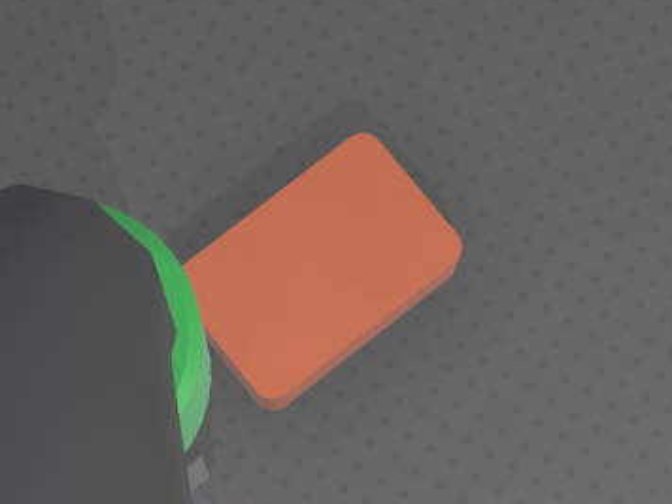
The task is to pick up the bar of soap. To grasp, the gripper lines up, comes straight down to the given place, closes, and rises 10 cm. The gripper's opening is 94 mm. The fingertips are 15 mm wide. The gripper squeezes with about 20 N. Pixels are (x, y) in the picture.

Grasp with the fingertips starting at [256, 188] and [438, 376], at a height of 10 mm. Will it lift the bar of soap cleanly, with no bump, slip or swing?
Yes.
